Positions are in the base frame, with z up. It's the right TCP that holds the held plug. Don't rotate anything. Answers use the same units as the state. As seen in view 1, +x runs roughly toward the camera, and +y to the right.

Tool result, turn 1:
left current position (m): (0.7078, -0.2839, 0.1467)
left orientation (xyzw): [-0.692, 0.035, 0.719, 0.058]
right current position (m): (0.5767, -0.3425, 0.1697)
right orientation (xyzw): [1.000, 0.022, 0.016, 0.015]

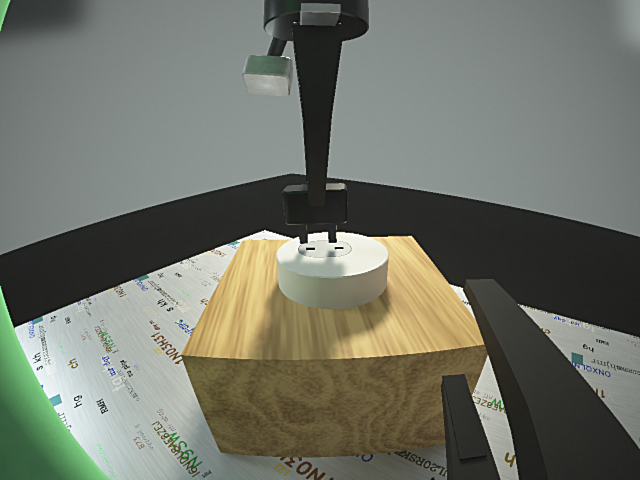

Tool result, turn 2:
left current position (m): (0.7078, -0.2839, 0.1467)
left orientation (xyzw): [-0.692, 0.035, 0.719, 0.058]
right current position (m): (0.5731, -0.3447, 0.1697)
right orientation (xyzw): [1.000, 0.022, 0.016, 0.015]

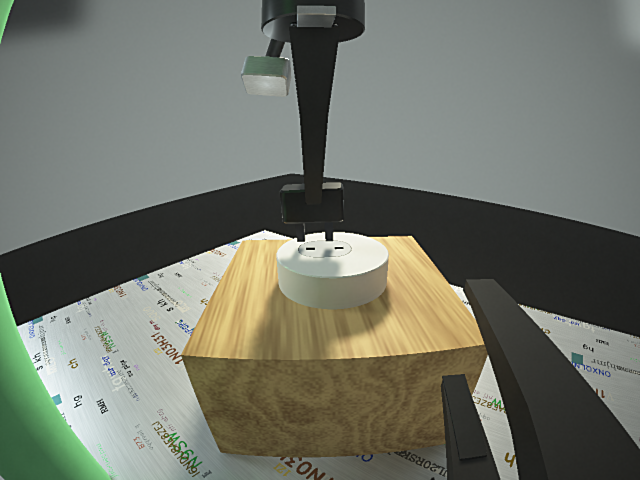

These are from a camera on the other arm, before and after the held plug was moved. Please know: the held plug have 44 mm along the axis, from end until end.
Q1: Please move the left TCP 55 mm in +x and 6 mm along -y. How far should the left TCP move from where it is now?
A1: (0.0550, -0.0060, 0.0000)
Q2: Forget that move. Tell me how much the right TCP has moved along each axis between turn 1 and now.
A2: (-0.0036, -0.0022, 0.0000)
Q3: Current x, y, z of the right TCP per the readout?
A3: (0.5731, -0.3447, 0.1697)
